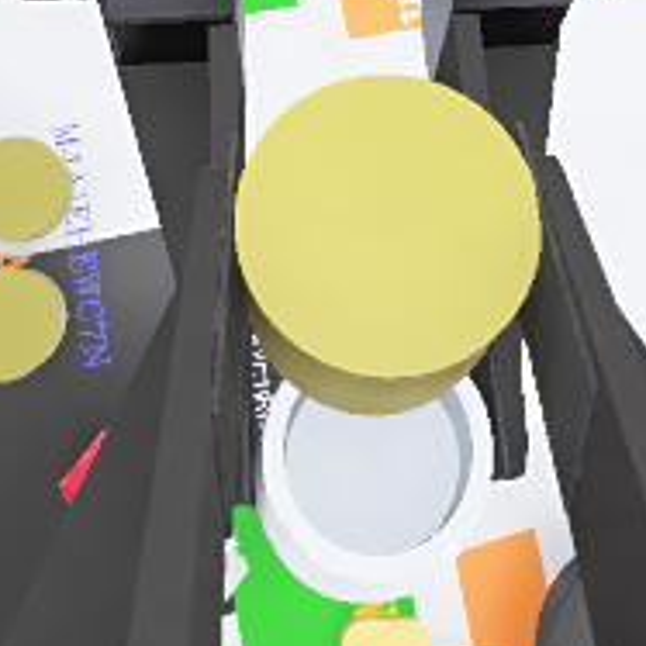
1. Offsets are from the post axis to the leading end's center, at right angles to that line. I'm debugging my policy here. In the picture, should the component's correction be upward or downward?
Downward

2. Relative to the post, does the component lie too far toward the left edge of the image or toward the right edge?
It lies too far toward the left edge.

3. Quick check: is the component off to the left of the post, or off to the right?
It's off to the left.
